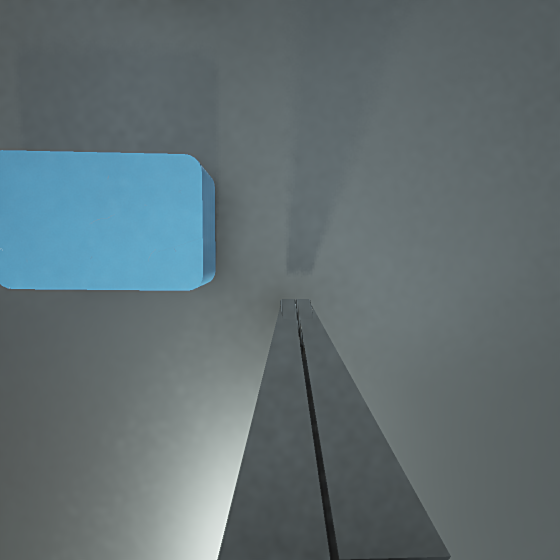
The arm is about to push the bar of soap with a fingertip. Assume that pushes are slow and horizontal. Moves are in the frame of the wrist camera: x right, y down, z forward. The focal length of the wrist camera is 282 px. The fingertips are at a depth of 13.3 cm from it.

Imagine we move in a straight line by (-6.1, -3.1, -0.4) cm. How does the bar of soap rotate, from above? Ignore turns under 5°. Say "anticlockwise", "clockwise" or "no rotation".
no rotation
